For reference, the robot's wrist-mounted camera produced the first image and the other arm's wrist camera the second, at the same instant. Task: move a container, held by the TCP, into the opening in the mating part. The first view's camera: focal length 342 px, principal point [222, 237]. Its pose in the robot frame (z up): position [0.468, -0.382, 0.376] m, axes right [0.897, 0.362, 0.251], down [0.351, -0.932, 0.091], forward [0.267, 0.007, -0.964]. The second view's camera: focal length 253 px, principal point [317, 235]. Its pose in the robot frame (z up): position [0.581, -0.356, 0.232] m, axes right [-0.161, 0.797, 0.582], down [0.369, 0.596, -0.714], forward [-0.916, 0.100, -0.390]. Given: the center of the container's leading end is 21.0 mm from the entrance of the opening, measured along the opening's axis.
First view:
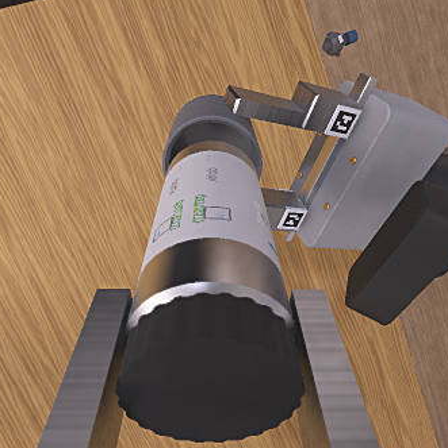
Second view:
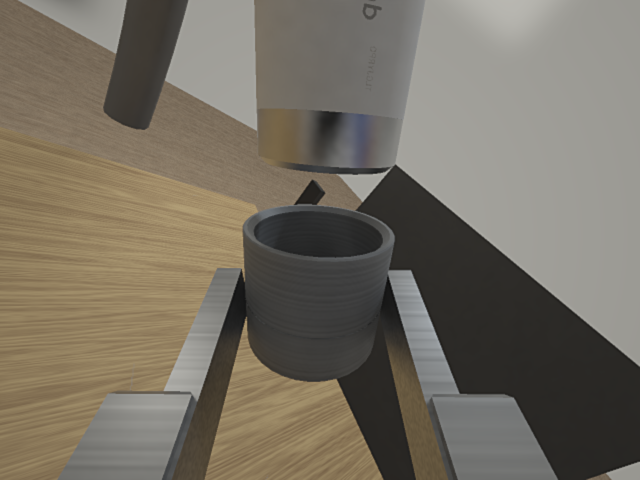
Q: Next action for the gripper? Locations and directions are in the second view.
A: It's lined up and straight, so push it straight in.
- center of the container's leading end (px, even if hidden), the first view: [212, 183]
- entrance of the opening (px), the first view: [212, 167]
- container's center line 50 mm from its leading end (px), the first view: [211, 247]
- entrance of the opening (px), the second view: [319, 225]
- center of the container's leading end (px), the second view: [325, 163]
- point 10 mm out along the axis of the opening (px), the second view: [321, 197]
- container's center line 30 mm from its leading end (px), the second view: [334, 52]
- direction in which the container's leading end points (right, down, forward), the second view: [-0.07, 0.92, 0.39]
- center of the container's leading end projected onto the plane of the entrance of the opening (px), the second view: [320, 224]
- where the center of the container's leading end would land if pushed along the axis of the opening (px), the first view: [212, 165]
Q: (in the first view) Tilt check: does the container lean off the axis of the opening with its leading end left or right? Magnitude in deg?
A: 0°
